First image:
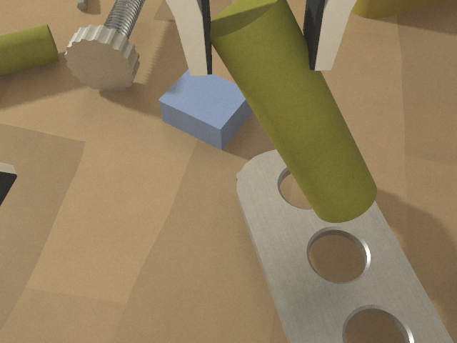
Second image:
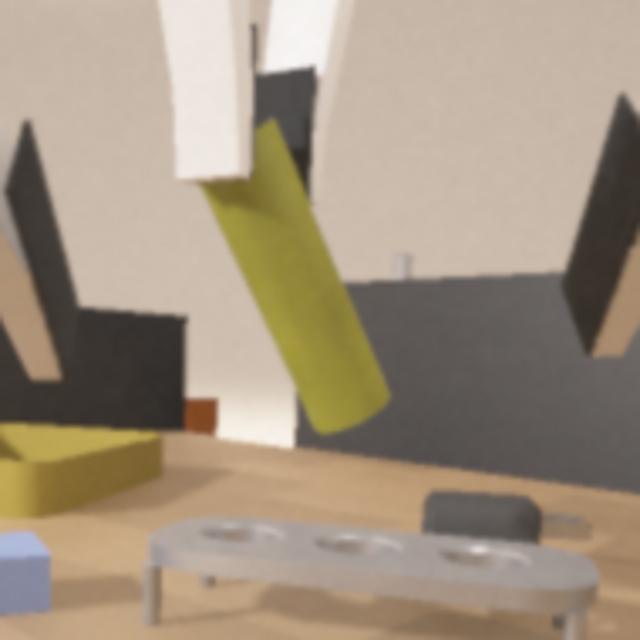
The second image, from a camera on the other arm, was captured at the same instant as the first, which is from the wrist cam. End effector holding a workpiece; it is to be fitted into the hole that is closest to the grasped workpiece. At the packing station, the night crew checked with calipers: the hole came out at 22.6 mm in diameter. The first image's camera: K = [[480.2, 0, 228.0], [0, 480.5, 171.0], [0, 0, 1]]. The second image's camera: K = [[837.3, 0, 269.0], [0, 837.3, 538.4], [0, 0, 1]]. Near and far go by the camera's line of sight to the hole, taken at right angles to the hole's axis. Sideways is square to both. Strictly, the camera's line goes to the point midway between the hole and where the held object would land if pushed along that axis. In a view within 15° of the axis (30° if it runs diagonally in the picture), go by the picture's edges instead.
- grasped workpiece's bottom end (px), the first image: [344, 197]
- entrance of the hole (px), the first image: [338, 253]
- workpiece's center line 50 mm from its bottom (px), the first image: [279, 78]
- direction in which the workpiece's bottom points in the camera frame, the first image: [0.49, 0.69, 0.53]
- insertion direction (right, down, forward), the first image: [0.03, 0.58, 0.81]
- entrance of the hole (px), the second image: [357, 544]
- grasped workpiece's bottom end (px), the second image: [351, 410]
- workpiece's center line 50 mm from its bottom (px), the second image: [271, 231]
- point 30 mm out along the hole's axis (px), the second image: [364, 435]
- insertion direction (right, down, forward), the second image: [-0.04, 0.98, 0.21]
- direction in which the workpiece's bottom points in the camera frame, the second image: [0.43, 0.79, 0.43]
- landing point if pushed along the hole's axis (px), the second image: [343, 544]
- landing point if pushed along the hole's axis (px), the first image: [329, 247]
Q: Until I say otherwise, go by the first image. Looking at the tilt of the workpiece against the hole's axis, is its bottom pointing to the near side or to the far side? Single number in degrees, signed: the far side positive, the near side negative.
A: -3
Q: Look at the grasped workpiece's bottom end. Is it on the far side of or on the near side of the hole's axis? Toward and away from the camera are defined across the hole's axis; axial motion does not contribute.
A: far side
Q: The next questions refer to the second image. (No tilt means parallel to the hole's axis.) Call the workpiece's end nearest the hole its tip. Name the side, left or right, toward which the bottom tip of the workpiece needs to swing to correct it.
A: left
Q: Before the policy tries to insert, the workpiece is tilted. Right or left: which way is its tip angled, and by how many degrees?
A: Right, 26 degrees
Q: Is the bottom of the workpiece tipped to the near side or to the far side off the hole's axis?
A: far side
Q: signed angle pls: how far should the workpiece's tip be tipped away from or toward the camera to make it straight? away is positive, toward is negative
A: -20°
